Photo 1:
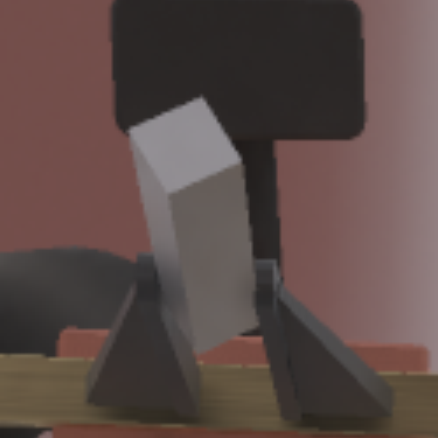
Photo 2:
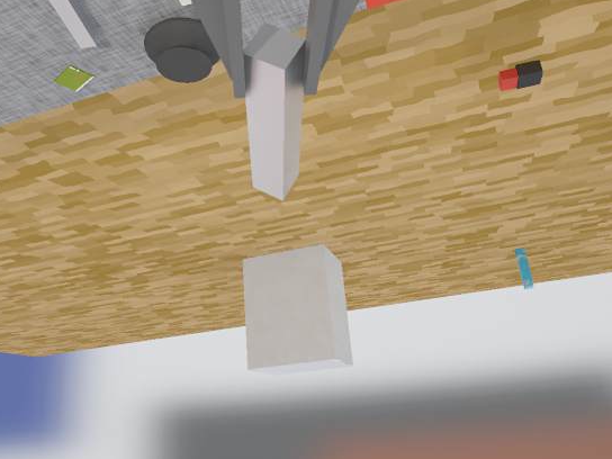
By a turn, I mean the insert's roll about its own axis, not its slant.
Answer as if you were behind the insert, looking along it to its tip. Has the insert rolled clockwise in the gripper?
yes
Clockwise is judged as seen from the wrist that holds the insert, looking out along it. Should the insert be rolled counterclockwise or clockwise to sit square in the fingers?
counterclockwise
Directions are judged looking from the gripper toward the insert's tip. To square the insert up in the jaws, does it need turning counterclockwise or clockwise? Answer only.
counterclockwise
